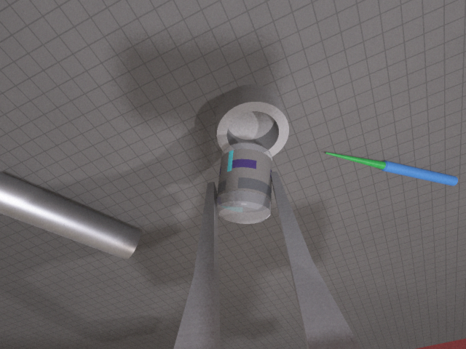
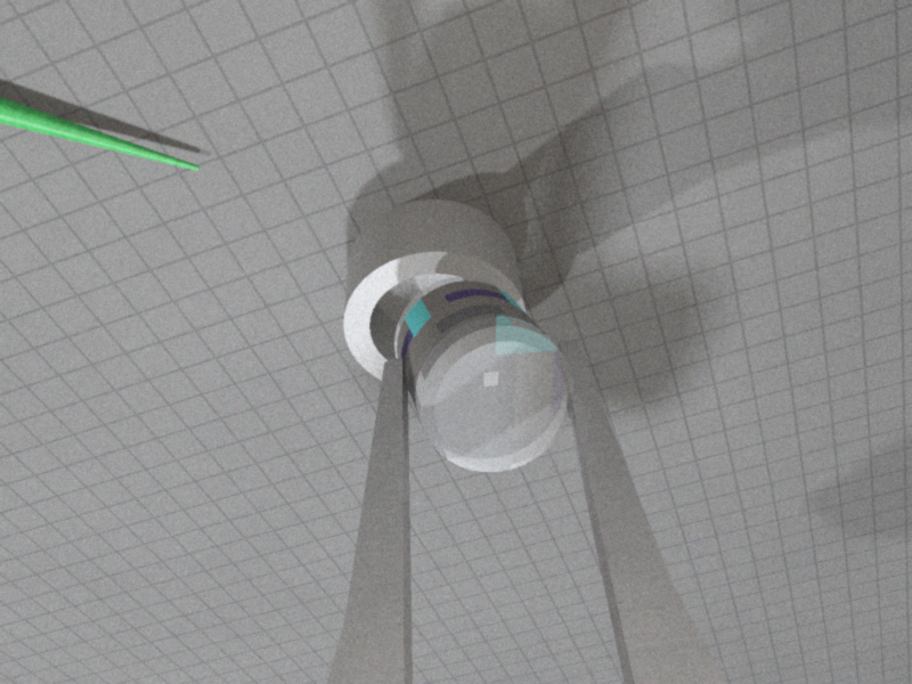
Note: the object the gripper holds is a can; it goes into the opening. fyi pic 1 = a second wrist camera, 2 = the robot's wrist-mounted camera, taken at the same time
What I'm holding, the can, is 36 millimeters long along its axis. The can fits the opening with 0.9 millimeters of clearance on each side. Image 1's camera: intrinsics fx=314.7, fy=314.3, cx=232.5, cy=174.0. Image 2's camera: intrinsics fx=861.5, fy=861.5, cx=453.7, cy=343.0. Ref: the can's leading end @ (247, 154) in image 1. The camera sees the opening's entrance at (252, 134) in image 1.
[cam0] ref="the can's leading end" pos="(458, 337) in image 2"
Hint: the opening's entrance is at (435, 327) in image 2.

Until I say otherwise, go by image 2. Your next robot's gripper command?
Tilt the can's rear end 10° to the left and 20° away from the viewer, pivoting on its leading end. Move the can 4.8 mm to the left and 5.3 mm away from the viewer. Then slide it straight in.
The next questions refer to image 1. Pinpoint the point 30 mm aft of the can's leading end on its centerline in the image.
(243, 205)
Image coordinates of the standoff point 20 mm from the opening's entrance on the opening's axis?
(256, 156)
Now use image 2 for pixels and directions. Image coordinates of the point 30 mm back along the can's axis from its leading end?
(493, 392)
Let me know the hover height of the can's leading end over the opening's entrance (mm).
10.3 mm
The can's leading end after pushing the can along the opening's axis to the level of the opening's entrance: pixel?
(455, 306)
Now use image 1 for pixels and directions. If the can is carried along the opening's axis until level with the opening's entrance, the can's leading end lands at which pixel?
(245, 143)
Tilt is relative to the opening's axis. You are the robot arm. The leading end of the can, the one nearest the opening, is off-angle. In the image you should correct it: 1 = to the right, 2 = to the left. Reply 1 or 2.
2
